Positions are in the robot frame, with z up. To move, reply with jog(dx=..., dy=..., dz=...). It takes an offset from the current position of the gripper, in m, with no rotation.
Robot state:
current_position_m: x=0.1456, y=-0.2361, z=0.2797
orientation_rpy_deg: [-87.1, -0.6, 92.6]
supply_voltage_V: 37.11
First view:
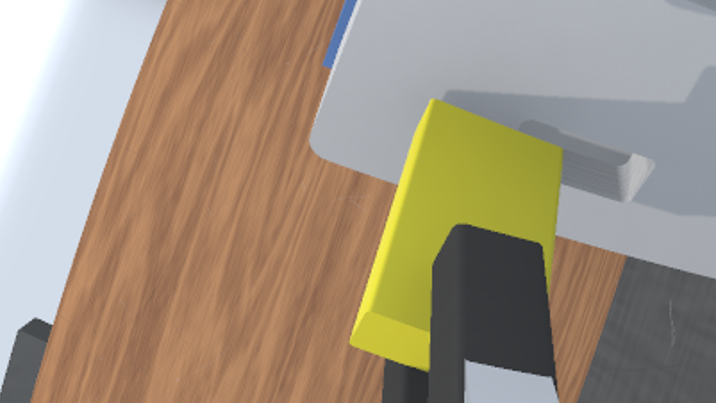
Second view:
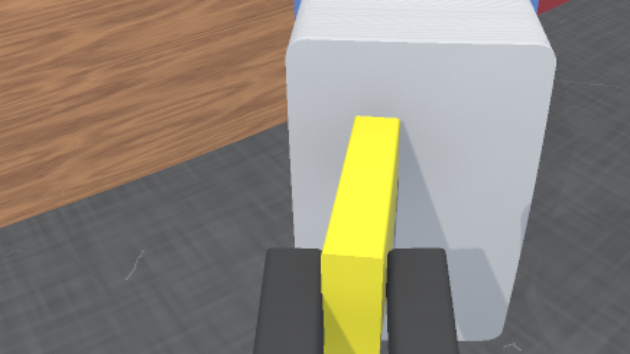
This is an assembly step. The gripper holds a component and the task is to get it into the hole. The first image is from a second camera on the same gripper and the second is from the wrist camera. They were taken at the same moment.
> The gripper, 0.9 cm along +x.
jog(dx=0.0090, dy=0.0000, dz=0.0000)
